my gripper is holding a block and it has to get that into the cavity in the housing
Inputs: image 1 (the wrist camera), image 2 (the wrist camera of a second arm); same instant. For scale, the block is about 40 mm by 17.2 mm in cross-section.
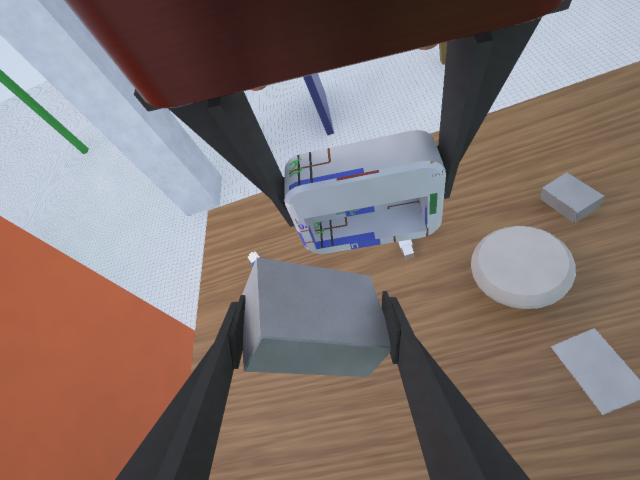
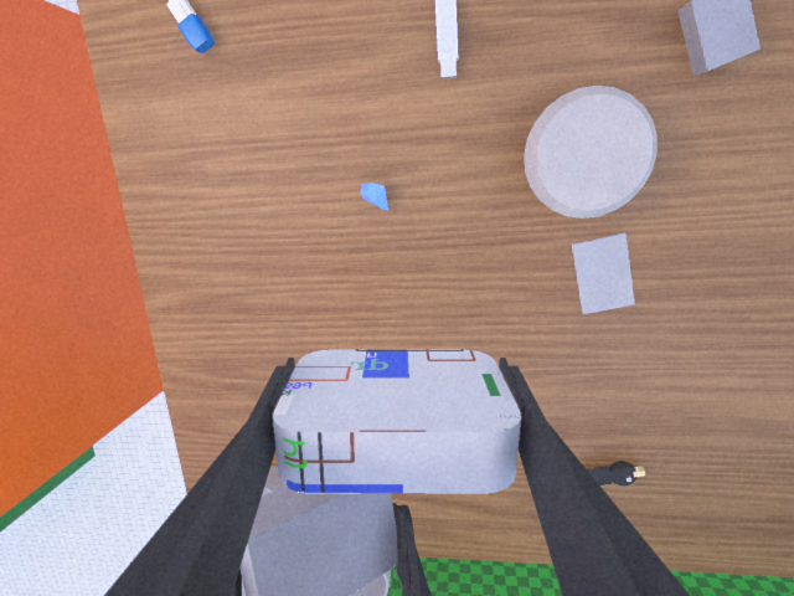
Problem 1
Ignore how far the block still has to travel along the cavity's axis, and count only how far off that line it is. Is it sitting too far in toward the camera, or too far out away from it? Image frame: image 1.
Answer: Too far out away from it
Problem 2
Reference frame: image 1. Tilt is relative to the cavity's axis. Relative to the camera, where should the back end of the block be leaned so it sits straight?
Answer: Away from the camera
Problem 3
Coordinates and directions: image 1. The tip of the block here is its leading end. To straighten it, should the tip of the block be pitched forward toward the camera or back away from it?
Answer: The tip should be pitched forward toward the camera.
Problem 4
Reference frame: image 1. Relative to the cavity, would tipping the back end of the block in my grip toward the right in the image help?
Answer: No
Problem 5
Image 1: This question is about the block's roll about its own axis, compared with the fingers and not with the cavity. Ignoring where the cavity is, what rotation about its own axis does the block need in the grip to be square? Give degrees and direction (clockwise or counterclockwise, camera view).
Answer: 22° counterclockwise
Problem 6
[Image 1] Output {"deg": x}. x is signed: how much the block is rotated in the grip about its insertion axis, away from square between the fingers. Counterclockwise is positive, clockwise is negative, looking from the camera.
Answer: {"deg": -22}
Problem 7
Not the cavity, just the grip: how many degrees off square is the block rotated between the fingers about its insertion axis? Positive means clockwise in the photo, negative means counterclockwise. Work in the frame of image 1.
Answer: 22°
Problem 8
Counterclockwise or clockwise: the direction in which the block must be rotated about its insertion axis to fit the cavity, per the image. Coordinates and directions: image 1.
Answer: counterclockwise
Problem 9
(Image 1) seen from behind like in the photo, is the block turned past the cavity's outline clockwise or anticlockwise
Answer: clockwise
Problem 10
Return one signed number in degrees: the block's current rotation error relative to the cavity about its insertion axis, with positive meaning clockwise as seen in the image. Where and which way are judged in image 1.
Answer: 36
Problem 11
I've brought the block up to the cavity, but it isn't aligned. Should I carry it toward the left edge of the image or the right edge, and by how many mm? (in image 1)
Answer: The right edge, 23 mm
